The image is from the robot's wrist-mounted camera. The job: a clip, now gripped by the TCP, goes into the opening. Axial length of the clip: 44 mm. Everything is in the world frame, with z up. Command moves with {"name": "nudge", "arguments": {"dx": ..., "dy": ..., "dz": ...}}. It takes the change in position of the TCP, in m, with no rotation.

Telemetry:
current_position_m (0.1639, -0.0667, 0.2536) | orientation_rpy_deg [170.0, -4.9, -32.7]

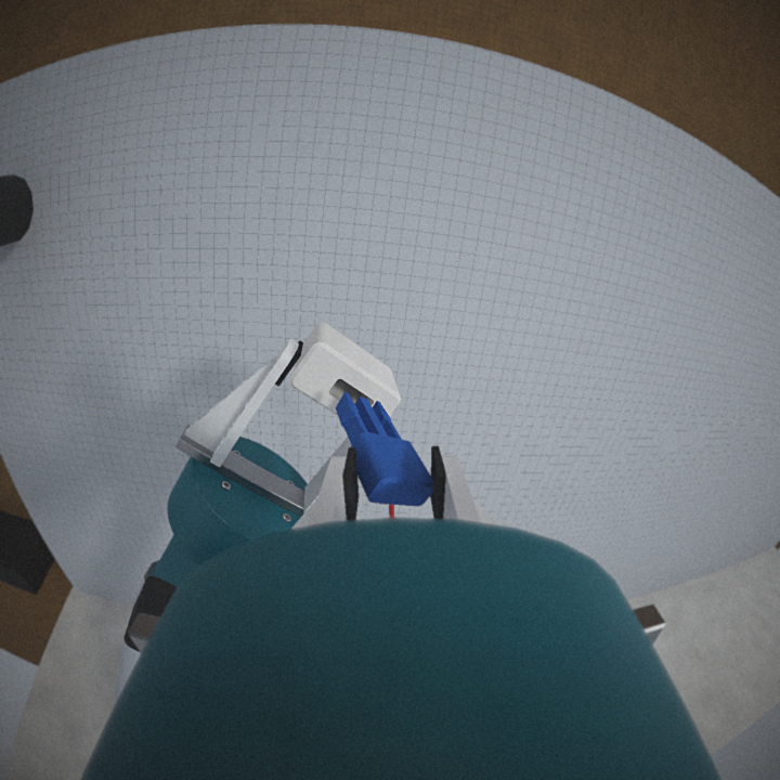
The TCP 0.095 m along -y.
{"name": "nudge", "arguments": {"dx": 0.0000, "dy": -0.0950, "dz": 0.0000}}
